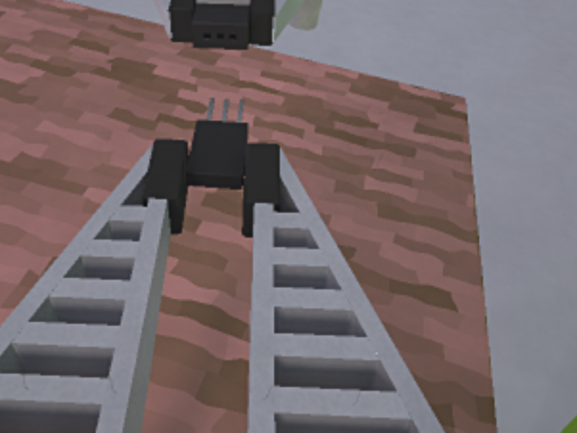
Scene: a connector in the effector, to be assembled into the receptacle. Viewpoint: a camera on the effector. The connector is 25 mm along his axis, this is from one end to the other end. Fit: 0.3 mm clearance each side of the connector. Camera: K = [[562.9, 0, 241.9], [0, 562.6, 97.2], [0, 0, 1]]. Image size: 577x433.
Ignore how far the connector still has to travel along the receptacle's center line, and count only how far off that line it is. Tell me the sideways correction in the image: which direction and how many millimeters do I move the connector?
Left, 3.4 mm
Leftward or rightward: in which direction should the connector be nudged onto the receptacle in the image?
Leftward
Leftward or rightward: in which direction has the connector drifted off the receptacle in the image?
Rightward
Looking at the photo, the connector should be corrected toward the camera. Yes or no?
No
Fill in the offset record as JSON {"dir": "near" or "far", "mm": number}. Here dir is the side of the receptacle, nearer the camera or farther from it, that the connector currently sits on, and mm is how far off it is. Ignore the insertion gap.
{"dir": "near", "mm": 1.4}
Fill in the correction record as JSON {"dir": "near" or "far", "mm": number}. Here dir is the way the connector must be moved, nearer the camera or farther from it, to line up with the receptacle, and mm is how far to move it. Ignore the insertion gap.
{"dir": "far", "mm": 1.4}
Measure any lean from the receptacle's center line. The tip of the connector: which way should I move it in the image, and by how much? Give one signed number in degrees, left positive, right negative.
3°
